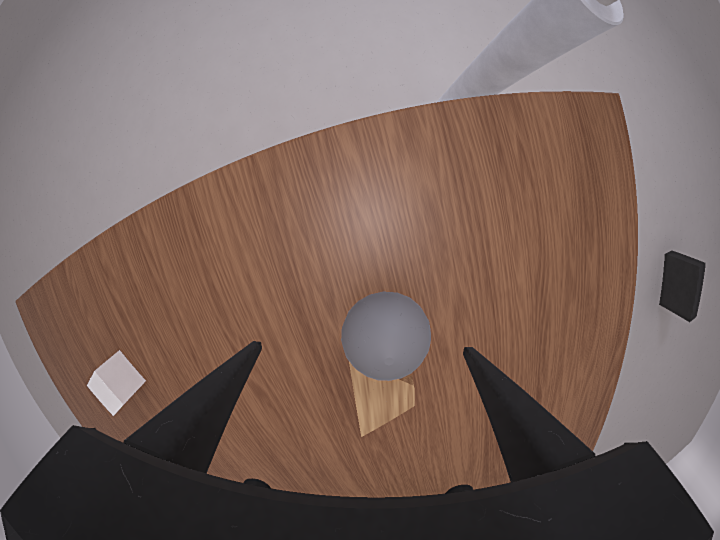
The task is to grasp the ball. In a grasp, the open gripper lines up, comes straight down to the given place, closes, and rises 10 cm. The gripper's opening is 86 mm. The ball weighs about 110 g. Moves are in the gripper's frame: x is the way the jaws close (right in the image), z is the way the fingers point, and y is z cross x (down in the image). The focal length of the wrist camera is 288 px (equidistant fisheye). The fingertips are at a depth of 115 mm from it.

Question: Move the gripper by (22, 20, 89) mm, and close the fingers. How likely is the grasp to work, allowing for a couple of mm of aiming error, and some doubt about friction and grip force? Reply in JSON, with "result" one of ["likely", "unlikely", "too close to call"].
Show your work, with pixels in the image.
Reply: Open fingertips: (335, 306) and (451, 308)
Their height above the table: 46 mm
Way in: clear.
The fingers overlap it by 12 mm from their tips.
They only catch its edge, so the first finger pushes it aside.
Answer: {"result": "unlikely"}
